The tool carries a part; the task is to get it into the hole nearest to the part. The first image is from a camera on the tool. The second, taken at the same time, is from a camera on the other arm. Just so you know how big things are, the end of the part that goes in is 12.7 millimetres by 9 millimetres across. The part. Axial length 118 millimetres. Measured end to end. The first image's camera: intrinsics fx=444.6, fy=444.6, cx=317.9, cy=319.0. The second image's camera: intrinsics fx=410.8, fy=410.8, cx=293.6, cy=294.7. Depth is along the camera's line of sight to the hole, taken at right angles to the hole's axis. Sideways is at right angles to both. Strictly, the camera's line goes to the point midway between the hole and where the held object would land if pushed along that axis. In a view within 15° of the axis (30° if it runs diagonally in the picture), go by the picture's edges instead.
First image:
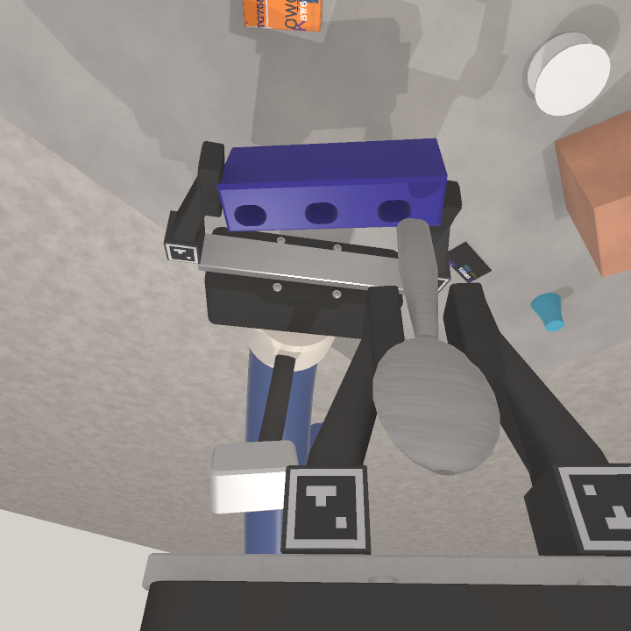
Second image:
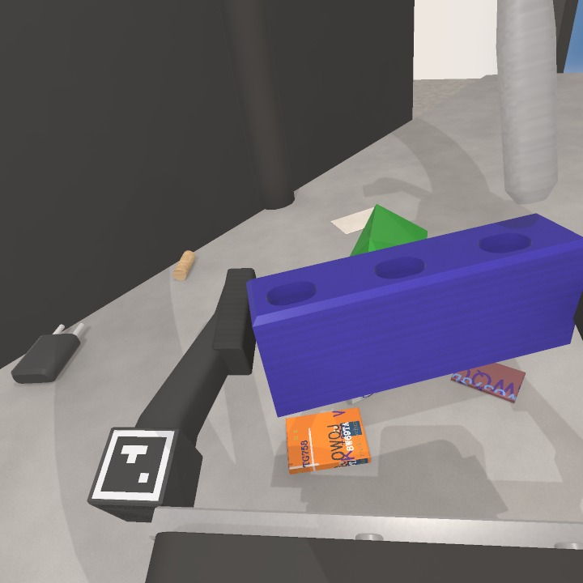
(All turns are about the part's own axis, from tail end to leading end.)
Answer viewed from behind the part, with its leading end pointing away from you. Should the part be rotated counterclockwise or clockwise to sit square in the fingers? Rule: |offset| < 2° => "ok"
counterclockwise
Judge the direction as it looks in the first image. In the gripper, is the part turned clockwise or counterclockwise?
clockwise
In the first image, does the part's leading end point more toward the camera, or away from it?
away
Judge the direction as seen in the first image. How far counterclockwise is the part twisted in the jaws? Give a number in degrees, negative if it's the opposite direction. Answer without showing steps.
-7
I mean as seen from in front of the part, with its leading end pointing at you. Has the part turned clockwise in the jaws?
no
